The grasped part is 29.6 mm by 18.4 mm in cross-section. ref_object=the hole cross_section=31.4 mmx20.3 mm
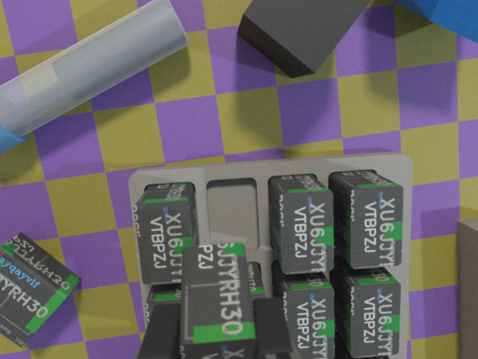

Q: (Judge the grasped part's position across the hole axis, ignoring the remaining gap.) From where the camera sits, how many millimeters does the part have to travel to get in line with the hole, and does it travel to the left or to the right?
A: 8 mm, to the right
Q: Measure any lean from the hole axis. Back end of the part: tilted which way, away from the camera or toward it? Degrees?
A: Away from the camera, 26°
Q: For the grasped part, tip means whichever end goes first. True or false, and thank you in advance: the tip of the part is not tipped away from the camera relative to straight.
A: True
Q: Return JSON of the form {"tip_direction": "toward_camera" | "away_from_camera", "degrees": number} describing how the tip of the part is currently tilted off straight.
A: {"tip_direction": "toward_camera", "degrees": 26}
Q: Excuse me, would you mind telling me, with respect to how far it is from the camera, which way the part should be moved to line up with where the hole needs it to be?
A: Nearer the camera
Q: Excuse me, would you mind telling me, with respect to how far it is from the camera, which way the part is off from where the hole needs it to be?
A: Too far from the camera
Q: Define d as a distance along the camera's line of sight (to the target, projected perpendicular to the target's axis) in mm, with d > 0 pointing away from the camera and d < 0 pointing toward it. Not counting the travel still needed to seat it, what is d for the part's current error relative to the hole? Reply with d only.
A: 7
